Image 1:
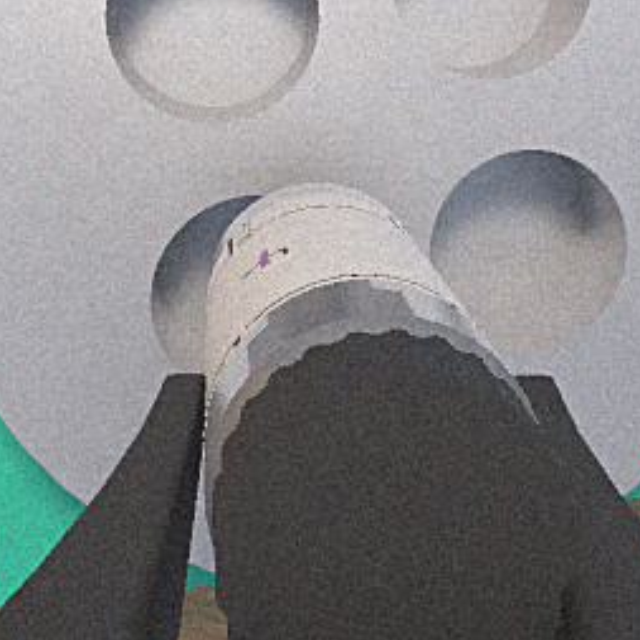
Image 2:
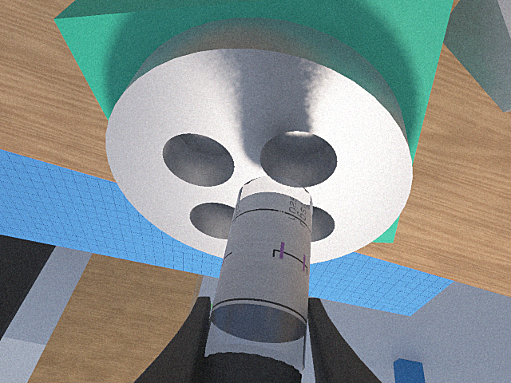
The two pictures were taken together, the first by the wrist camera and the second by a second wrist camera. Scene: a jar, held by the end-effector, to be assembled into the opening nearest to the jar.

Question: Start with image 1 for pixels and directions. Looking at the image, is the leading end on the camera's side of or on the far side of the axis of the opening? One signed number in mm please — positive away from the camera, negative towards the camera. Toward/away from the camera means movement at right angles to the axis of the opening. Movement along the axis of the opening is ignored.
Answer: -5.0

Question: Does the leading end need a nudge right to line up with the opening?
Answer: no

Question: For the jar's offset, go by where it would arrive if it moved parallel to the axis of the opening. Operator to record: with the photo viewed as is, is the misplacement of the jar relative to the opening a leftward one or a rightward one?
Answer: Rightward

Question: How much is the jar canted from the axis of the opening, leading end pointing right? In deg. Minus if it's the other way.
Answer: 0

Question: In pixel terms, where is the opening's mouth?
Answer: x=256, y=298

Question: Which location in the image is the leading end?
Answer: x=314, y=286

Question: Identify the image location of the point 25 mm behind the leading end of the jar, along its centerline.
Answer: x=330, y=336

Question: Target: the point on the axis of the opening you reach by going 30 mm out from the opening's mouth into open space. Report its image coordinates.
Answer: x=264, y=357

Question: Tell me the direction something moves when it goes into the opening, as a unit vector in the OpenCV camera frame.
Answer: [-0.12, -0.06, 0.99]

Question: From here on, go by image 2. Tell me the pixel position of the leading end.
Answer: x=275, y=198

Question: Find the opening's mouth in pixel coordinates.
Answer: x=298, y=161

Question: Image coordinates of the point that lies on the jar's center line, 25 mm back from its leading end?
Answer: x=268, y=246

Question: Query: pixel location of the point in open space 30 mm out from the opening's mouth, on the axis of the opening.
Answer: x=293, y=212

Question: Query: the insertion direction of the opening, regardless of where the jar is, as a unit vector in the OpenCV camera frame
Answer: [0.14, -0.75, 0.65]

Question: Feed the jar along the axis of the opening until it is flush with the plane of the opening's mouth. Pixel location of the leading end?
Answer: x=279, y=170

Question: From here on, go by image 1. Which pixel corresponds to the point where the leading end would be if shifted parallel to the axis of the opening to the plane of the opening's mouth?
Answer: x=304, y=257

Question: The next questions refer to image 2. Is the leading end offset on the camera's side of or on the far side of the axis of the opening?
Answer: far side

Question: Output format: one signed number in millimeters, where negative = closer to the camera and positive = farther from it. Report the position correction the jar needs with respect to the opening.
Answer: -7.0
